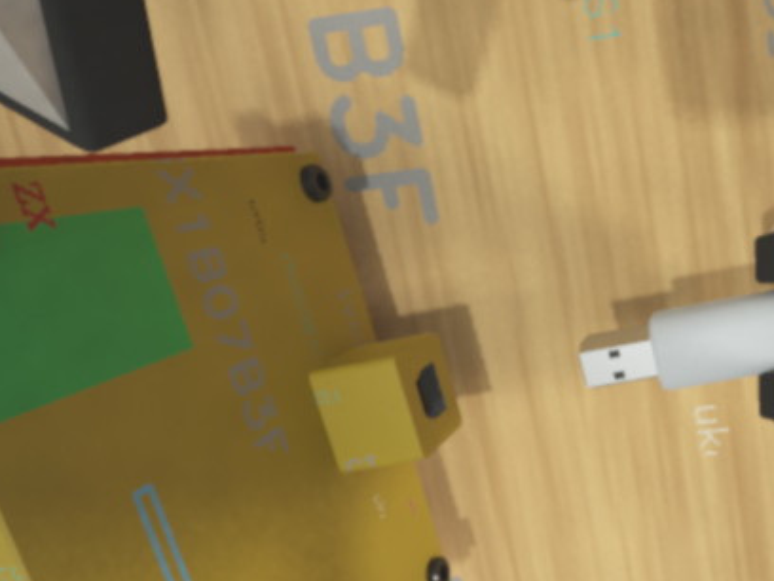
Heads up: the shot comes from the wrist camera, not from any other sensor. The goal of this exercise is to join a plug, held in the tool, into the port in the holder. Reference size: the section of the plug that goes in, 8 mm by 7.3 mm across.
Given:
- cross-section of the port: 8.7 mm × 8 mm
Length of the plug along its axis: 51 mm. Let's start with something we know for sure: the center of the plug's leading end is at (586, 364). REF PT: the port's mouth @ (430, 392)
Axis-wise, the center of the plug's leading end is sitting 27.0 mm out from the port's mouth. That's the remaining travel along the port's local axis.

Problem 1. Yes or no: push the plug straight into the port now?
Yes. It's lined up and straight, so push it straight in.

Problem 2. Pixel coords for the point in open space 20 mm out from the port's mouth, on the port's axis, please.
(546, 371)

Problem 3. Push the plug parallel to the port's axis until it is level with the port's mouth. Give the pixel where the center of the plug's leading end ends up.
(430, 392)

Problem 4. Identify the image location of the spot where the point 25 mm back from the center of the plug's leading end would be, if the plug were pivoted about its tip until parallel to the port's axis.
(738, 336)

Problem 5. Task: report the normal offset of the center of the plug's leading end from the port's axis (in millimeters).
0.1 mm
